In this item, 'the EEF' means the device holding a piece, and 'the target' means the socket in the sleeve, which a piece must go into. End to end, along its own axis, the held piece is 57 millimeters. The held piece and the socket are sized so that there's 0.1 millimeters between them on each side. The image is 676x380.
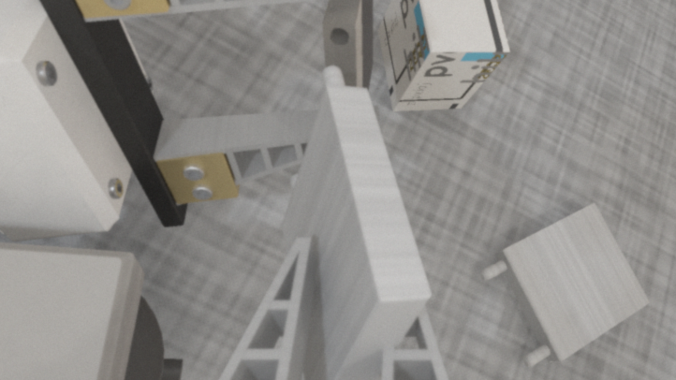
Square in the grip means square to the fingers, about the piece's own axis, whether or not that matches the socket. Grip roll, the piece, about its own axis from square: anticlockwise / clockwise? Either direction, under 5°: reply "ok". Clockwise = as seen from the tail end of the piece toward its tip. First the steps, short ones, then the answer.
Across its tip, its midline runs from (304, 128) to (321, 129)
Square in the fingers, that would run from (304, 130) to (322, 127)
So it's rolled about 20° clockwise
Final answer: clockwise
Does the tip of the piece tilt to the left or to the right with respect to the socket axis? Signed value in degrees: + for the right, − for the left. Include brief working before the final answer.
Tip at (313, 128)
50 mm back along its center line: (355, 328)
If it were straight, that would be at (264, 331)
The difference has a component of 88.7 px to the right
At about 5.95 px/mm, that's 88.7 / 5.95 = 14.9 mm
Its tail end leans asin(14.9 / 50) = 17° that way, so its tip points to the left
Final answer: -17
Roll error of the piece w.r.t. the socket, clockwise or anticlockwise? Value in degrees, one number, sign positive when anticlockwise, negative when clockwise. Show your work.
Across its tip, its midline runs from (304, 128) to (321, 129)
Matched to the socket, that would run from (304, 130) to (322, 127)
So it's rolled about 17° clockwise
Final answer: -17
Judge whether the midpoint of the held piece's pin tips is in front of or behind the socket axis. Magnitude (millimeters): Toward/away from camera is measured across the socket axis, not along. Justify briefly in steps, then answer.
Tip at (313, 128), socket at (342, 97)
Gap along the axis ≈ 7.0 mm
Pushed straight in, it lands at (318, 108)
Its miss has a component of 16.5 px away from the viewer
Scale that way ≈ 3.23 px/mm
Offset = 16.5 / 3.23 = 5.1 mm
Final answer: behind, 5.1 mm
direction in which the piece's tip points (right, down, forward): [-0.28, -0.73, 0.63]
